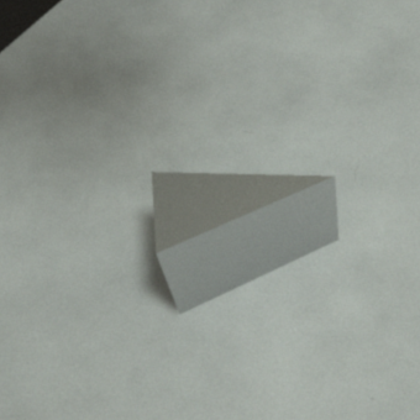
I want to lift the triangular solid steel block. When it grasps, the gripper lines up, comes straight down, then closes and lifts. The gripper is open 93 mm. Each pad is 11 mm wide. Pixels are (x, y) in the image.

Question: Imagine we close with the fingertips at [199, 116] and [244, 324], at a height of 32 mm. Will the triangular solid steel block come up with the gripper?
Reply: Yes
